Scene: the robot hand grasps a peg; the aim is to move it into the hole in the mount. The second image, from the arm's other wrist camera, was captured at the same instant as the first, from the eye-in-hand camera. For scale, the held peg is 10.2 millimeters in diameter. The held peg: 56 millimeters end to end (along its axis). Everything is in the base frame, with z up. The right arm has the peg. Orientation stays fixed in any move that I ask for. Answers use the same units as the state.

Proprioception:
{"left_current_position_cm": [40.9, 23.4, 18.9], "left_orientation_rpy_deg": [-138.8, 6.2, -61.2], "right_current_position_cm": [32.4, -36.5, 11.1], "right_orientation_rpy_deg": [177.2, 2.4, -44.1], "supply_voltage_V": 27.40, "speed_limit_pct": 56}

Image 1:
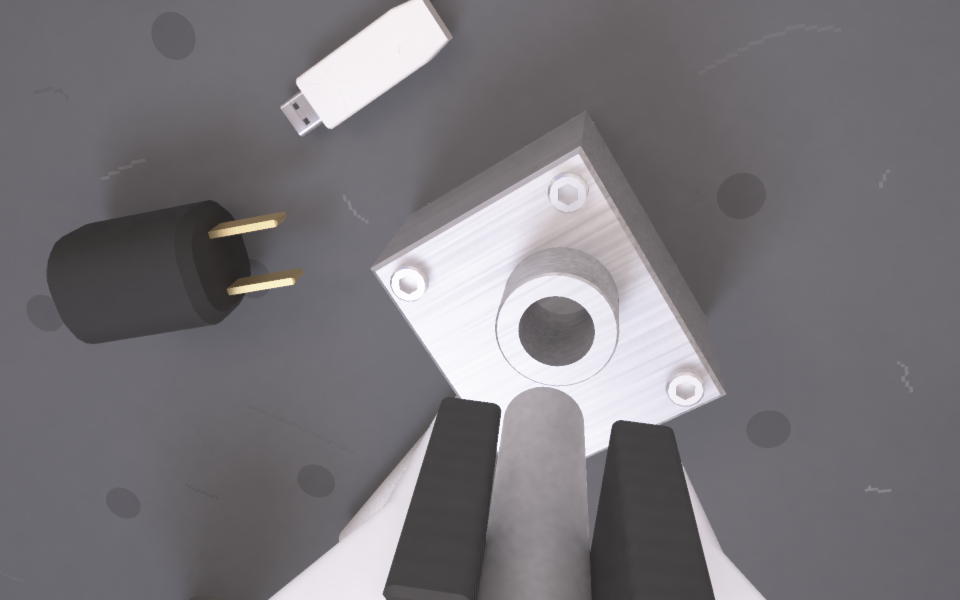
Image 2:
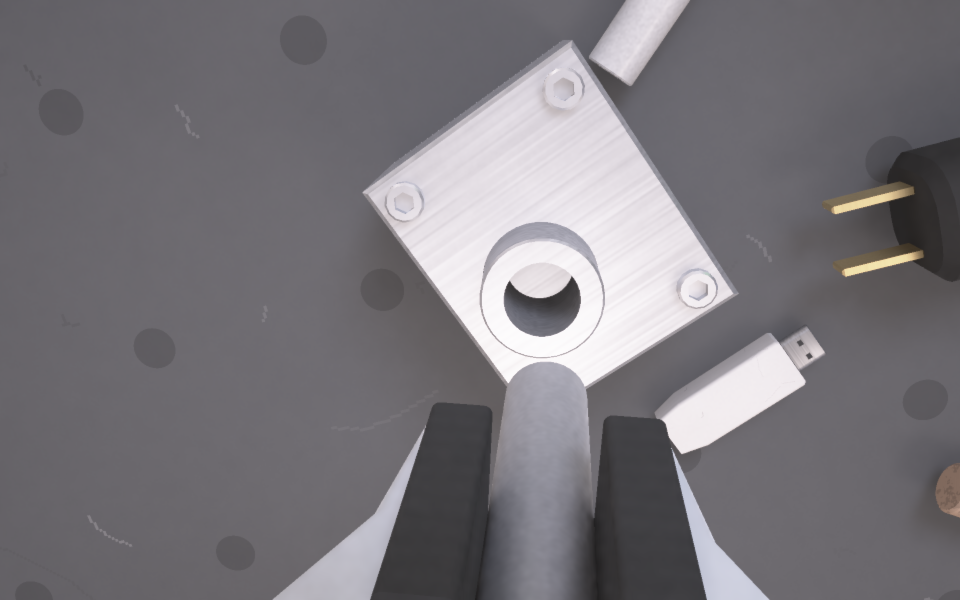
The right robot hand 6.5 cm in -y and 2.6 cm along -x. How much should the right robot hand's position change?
[-2.6, -6.5, 0.0]
